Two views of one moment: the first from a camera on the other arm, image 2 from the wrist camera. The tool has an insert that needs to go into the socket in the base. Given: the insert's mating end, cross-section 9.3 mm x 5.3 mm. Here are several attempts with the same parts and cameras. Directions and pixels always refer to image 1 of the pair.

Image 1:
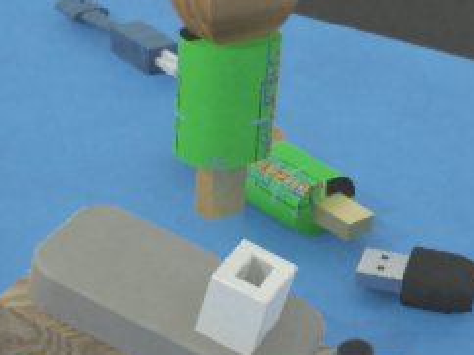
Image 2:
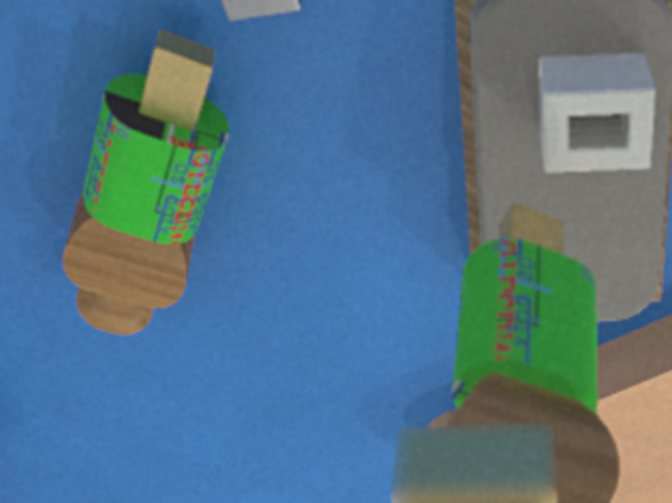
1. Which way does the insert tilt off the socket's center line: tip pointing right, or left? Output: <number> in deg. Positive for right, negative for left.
12
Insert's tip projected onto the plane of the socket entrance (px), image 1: (217, 217)

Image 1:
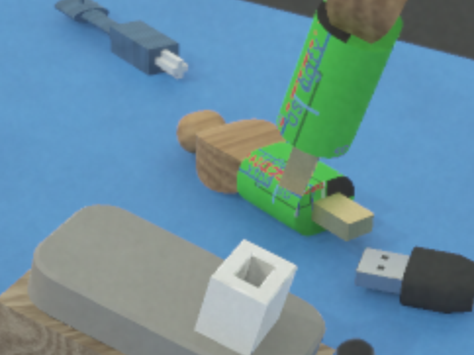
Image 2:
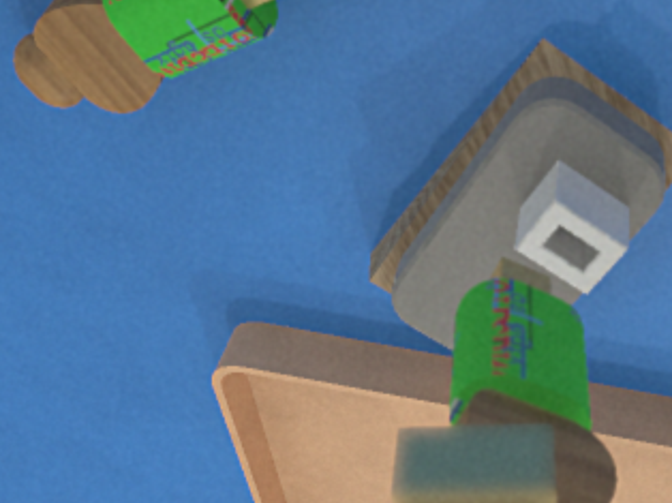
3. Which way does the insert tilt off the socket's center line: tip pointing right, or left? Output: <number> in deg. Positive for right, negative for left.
-2
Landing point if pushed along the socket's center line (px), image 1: (272, 247)
